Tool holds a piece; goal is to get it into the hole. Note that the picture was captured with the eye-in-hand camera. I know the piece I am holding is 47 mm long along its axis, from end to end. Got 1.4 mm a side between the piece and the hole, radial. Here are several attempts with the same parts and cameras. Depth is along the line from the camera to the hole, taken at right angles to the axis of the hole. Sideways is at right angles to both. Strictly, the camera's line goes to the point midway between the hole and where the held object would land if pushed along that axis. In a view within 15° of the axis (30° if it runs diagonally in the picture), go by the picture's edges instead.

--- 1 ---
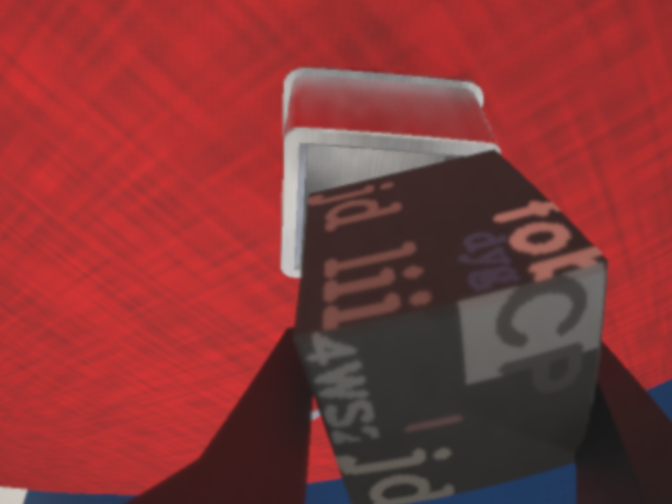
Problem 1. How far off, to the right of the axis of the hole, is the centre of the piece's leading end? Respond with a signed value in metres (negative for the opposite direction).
0.008

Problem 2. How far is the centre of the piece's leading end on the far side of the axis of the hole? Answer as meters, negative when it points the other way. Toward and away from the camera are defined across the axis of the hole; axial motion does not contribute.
-0.010

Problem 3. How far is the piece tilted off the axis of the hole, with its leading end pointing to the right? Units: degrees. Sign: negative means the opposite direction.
-5

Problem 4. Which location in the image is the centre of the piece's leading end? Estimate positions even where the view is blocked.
(418, 253)

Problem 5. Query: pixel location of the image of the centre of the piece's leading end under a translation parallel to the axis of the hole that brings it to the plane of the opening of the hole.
(409, 187)

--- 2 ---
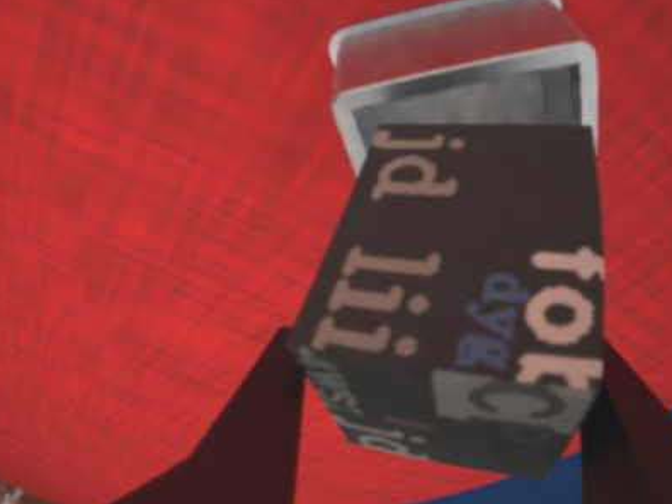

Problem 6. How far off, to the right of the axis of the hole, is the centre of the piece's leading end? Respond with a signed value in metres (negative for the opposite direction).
0.000

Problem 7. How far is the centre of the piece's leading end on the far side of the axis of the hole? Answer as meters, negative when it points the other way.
0.000

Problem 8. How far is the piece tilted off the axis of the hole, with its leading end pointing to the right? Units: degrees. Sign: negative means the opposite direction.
15

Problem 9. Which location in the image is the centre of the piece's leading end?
(488, 200)

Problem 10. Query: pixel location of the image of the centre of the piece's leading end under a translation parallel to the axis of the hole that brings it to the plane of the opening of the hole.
(483, 176)

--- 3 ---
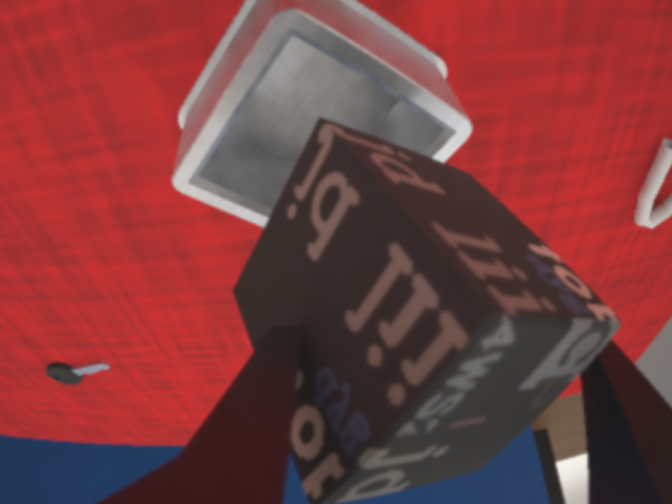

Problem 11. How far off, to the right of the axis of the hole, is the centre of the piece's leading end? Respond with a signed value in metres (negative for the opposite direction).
0.004

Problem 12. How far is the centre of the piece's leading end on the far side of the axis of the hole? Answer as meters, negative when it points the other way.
0.004

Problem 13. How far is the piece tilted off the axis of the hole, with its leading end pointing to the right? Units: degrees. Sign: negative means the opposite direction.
-18

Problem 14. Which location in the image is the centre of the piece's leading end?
(354, 227)

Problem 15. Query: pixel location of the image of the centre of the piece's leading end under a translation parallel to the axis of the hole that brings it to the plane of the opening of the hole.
(342, 167)

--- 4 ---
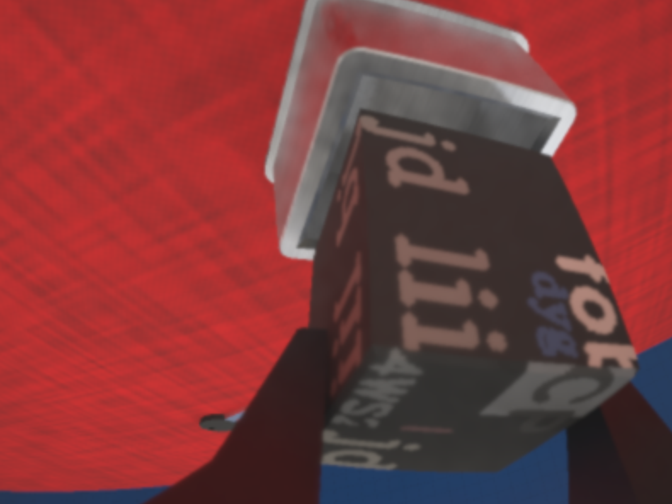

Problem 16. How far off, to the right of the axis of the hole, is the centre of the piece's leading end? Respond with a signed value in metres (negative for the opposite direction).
-0.002

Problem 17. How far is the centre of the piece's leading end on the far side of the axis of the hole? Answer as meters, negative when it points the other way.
0.002

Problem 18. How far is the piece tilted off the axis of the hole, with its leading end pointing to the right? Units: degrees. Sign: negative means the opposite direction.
7

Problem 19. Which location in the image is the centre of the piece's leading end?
(425, 206)

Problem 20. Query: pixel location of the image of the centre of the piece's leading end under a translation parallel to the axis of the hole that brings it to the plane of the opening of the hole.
(421, 194)

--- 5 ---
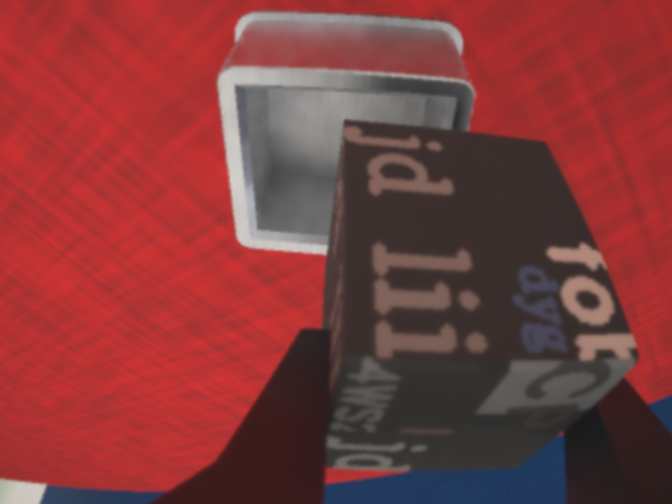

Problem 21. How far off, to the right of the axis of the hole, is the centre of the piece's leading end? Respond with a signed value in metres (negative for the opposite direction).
0.018

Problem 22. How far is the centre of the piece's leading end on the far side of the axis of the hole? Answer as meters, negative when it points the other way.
-0.001

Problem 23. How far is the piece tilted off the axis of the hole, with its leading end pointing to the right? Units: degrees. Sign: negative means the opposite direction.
-3

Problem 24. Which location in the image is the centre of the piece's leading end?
(427, 207)

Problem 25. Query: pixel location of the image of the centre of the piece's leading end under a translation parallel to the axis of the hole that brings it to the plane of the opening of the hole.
(423, 172)

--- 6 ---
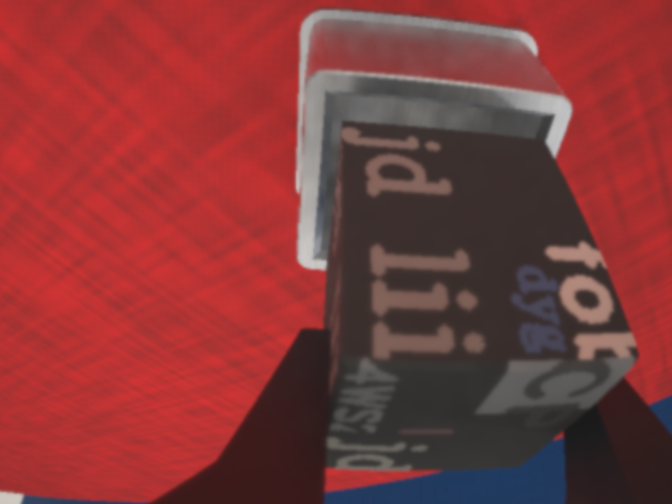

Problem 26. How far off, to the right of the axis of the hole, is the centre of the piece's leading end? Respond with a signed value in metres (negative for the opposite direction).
0.000

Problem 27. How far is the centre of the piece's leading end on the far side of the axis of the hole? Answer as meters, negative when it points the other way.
0.000

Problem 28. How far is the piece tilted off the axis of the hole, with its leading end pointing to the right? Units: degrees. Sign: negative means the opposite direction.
0

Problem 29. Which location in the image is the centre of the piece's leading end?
(427, 207)

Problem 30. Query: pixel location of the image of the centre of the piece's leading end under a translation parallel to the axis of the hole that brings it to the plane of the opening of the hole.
(425, 194)

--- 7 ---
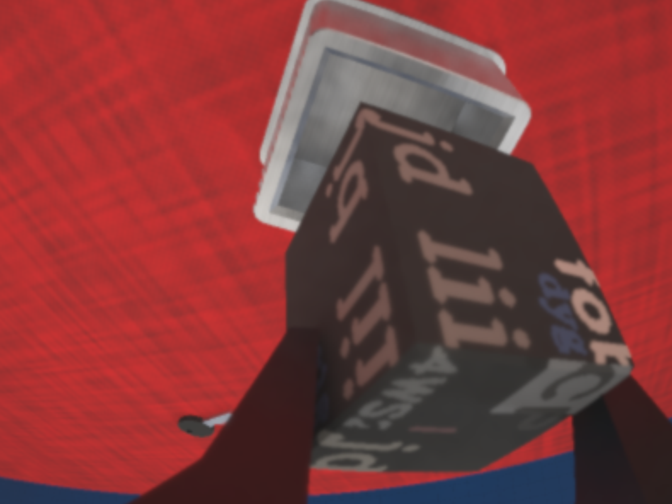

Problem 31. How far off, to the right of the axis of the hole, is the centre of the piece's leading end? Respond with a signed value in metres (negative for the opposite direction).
0.003

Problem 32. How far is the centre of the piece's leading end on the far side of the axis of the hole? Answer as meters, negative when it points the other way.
0.000

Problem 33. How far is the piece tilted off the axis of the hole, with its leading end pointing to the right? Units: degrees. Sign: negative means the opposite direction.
-5

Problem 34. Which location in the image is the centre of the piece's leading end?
(406, 206)

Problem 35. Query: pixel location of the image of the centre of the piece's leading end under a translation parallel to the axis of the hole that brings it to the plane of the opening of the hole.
(399, 164)

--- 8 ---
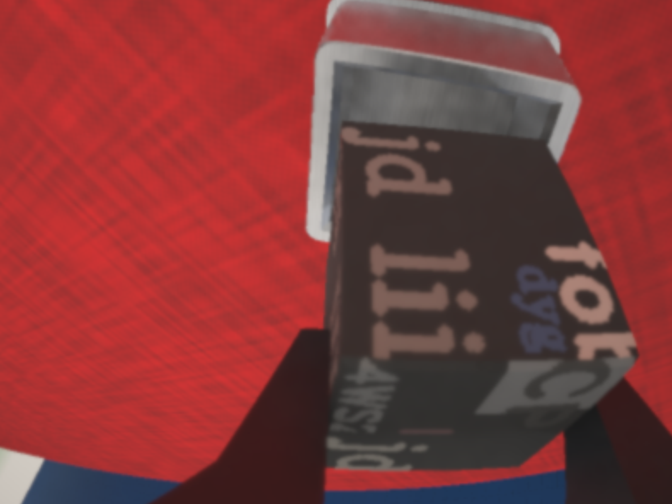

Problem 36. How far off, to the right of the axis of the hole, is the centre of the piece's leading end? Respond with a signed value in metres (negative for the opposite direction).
0.000

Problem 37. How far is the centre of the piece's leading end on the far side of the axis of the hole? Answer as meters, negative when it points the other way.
0.003

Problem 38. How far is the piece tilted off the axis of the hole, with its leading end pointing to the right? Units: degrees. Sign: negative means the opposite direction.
-9

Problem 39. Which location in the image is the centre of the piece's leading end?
(427, 207)

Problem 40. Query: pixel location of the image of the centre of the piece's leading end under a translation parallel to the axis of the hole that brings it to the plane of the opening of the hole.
(428, 184)
